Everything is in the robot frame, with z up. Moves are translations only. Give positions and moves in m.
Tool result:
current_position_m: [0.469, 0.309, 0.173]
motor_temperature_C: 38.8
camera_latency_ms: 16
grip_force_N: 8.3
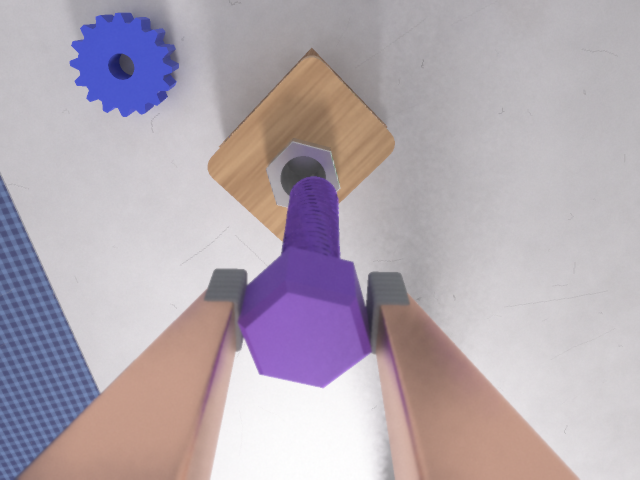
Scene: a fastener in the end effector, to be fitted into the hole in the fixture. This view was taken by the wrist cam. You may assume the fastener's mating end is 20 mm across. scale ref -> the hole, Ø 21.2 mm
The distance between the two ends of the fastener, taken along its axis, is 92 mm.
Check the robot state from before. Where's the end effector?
[0.469, 0.309, 0.173]
